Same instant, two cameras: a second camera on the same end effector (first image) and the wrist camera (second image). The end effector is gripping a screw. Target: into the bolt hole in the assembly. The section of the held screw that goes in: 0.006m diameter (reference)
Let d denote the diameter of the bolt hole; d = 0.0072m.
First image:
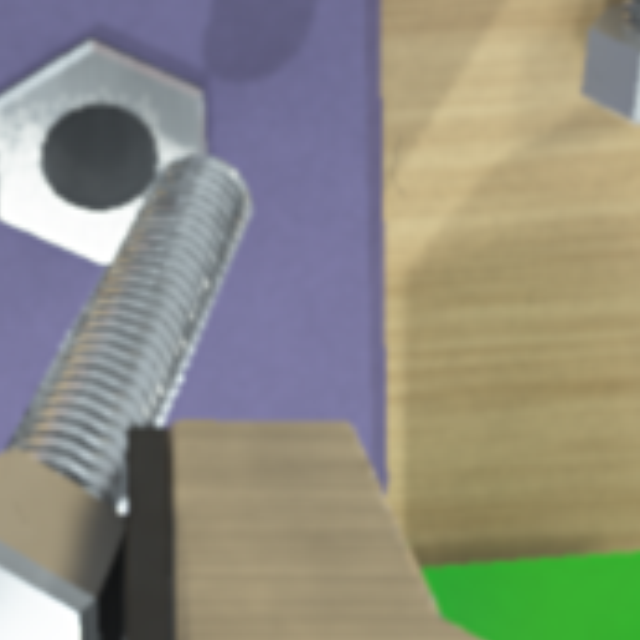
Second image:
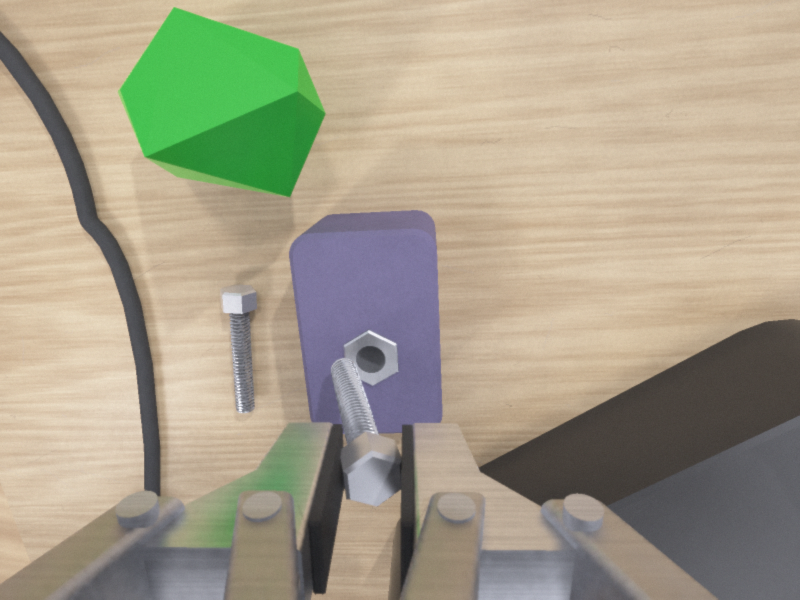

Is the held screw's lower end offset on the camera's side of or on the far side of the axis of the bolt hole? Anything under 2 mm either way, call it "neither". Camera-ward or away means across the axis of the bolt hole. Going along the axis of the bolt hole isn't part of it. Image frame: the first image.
neither

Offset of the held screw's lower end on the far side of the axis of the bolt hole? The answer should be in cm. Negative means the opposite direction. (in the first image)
0.06

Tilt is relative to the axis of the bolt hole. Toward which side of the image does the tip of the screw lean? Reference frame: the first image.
Right

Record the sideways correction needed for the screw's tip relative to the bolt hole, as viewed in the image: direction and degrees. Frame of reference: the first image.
Left, 16°
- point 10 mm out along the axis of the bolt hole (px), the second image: (365, 379)
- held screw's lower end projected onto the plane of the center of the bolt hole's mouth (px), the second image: (347, 359)
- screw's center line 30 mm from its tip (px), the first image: (52, 503)
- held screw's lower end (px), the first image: (201, 198)
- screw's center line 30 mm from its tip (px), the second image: (364, 444)
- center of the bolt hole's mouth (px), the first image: (99, 158)
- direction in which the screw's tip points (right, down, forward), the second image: [-0.23, -0.31, 0.92]
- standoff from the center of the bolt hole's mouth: 0.54 cm
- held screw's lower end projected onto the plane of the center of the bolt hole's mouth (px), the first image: (195, 157)
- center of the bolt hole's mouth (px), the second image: (370, 359)
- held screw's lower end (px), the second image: (343, 369)
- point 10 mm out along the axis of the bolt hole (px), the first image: (103, 237)

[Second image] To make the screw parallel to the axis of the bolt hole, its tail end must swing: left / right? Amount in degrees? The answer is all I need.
left, 16°

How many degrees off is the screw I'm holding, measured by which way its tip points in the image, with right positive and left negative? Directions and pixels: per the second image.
-16°
